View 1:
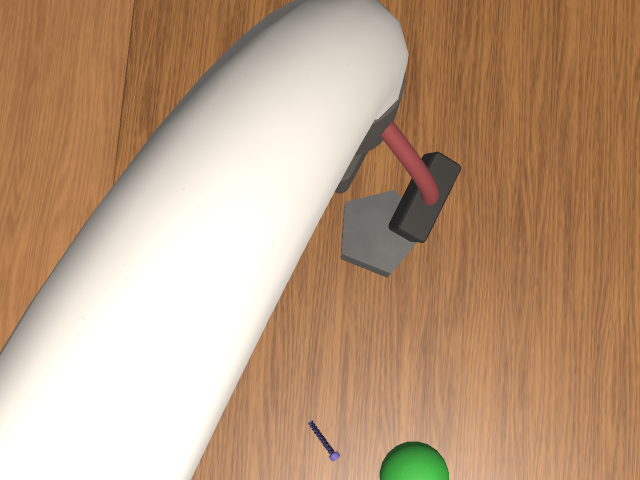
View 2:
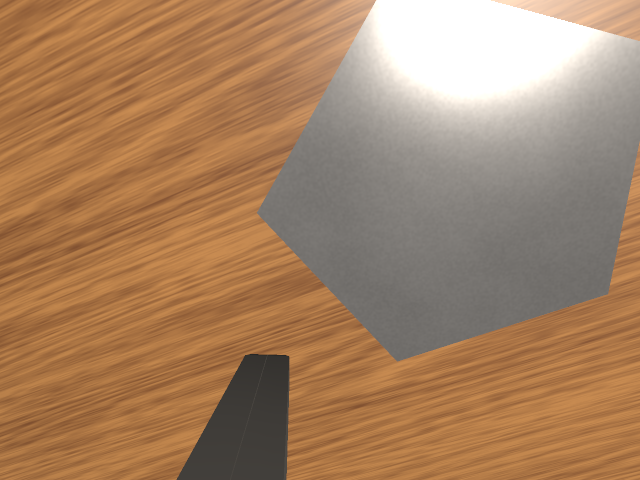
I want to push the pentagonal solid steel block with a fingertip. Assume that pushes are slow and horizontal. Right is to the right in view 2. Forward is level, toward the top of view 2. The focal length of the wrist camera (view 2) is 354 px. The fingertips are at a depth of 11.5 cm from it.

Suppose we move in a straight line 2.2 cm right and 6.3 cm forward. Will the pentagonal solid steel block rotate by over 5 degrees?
Yes.

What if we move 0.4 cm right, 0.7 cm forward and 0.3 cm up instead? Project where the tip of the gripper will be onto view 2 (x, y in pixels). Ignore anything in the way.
[278, 350]

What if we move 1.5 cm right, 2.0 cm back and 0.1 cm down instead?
[316, 407]

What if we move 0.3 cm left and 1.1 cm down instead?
[264, 340]

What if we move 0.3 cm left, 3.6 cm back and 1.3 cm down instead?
[269, 414]
